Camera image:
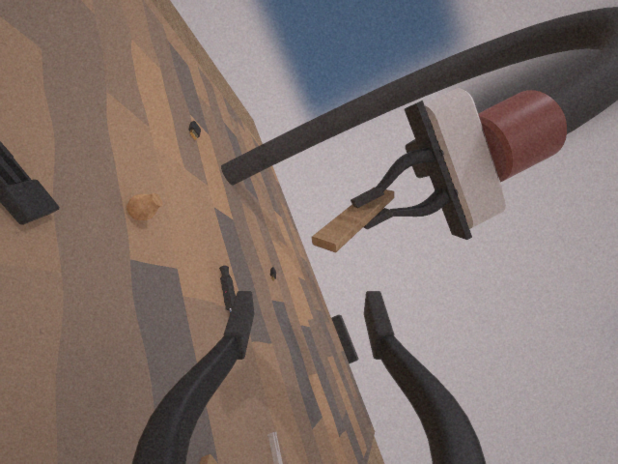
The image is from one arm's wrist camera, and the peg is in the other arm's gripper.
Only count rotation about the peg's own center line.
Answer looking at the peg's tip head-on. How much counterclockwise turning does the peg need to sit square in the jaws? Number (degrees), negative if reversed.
26

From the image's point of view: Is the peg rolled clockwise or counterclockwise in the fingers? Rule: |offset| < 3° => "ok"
clockwise

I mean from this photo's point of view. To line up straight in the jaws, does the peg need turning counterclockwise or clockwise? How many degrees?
26° counterclockwise
